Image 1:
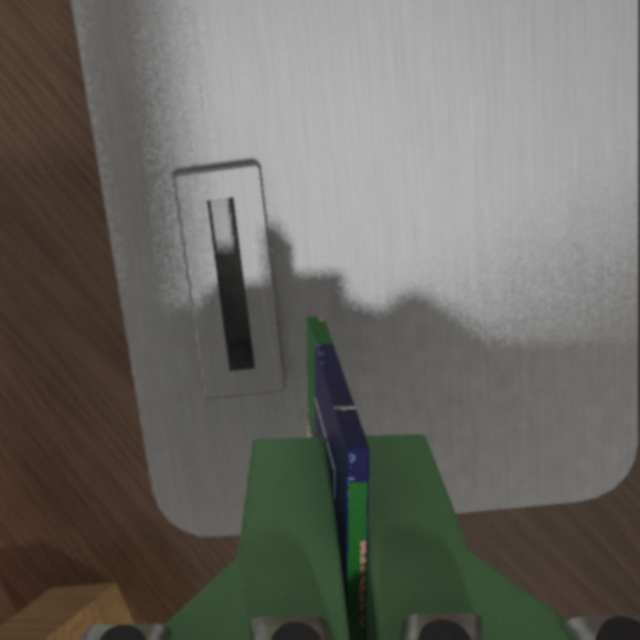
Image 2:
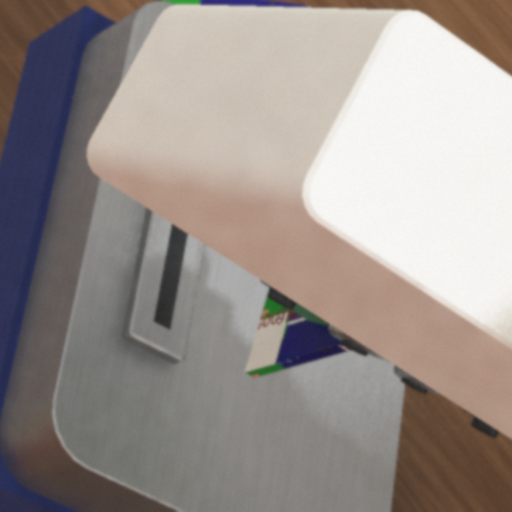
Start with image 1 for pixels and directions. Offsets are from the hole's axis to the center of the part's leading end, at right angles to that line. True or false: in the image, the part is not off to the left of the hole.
True
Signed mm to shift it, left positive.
9.2 mm
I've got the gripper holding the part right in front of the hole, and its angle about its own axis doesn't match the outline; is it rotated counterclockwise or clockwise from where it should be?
It's rotated 5° clockwise from where it should be.
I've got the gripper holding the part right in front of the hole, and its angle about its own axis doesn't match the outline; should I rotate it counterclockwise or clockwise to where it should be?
Rotate it 5° counterclockwise.
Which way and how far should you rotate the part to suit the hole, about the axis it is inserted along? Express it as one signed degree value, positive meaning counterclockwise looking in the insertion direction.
+5°
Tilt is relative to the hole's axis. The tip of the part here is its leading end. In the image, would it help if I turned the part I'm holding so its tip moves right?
Yes
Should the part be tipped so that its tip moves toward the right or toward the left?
Its tip should move toward the right.
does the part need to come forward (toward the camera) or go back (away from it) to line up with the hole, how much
forward, 11.6 mm
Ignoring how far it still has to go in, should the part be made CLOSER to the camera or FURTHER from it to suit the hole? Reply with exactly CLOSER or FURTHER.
CLOSER
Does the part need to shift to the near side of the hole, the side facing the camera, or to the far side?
near
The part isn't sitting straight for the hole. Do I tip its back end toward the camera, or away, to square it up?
Toward
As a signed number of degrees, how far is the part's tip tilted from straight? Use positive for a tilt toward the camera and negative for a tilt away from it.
+4°
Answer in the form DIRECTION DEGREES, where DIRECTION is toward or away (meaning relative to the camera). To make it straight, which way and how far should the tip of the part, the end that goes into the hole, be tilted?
away 4
